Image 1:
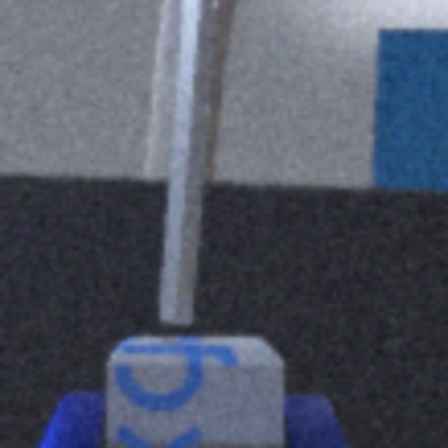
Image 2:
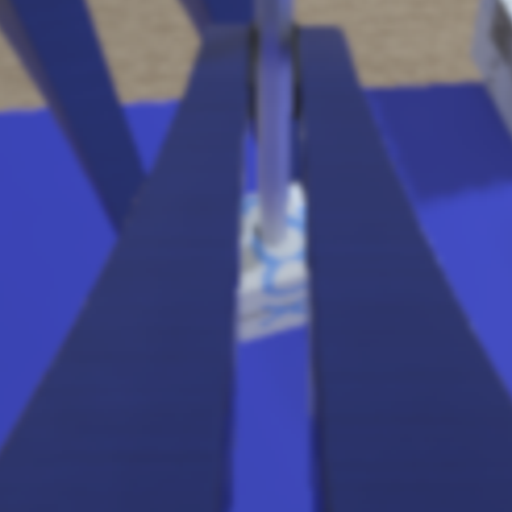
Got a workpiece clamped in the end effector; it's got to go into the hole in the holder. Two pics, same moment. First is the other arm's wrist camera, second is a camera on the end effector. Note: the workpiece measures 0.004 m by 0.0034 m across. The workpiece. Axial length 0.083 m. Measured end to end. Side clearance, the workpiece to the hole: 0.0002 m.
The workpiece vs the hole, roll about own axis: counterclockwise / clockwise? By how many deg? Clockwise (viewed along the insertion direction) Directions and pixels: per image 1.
Hard to tell from this view: probably between 13 deg clockwise and 24 deg counterclockwise. I'd look again from closer, or from another side.

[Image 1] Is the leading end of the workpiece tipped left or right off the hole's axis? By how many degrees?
Left, 4 deg

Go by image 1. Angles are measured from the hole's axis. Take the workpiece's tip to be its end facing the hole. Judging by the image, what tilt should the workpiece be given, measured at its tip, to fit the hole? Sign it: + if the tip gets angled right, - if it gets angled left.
4°
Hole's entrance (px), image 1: (175, 341)
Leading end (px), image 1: (175, 323)
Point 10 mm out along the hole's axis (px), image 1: (176, 246)
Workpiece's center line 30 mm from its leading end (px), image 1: (197, 41)
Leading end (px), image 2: (273, 236)
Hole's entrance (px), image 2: (267, 230)
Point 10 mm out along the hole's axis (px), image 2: (272, 194)
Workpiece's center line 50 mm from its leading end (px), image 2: (274, 24)
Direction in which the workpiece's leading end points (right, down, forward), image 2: [-0.01, 0.63, 0.77]
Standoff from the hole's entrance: 2 mm
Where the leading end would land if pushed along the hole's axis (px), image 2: (272, 242)
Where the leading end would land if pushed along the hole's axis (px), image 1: (175, 339)

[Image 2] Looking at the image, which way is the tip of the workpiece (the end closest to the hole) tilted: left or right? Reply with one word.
right

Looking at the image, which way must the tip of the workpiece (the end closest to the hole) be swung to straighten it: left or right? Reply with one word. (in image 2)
left

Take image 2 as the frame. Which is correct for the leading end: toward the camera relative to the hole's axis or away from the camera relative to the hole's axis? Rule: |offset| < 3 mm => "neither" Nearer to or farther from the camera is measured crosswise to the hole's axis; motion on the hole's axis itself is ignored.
neither

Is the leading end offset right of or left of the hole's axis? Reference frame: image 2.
Right
